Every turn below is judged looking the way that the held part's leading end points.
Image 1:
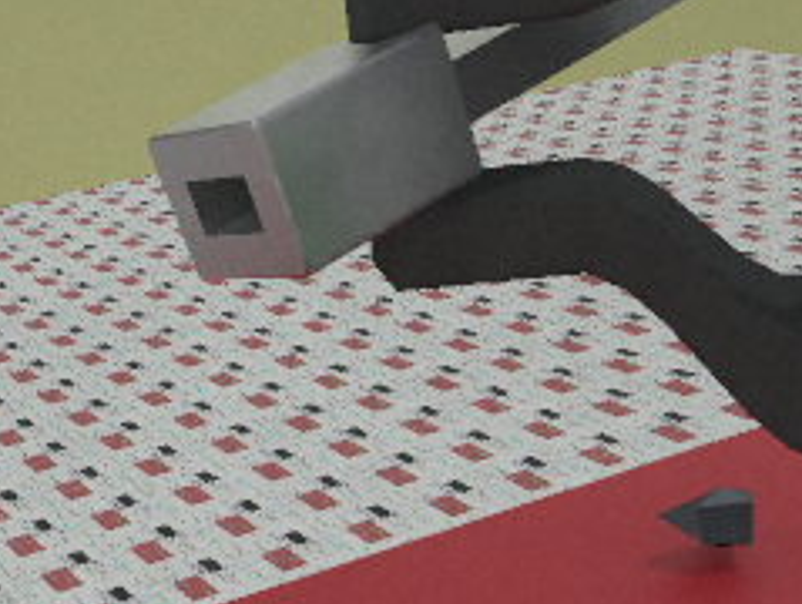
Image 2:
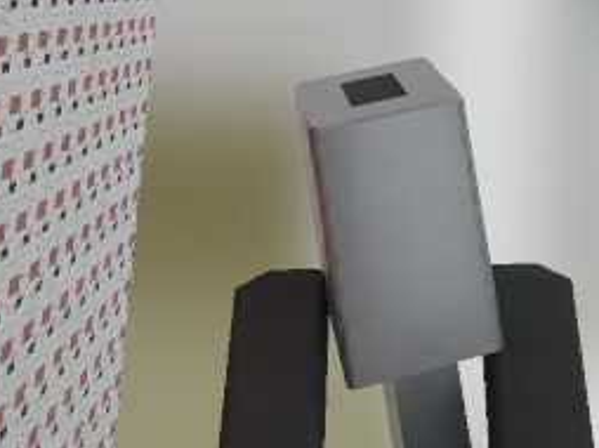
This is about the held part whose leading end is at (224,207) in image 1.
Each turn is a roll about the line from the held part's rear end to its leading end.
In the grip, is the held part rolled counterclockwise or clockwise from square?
Clockwise
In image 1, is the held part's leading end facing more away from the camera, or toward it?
Toward
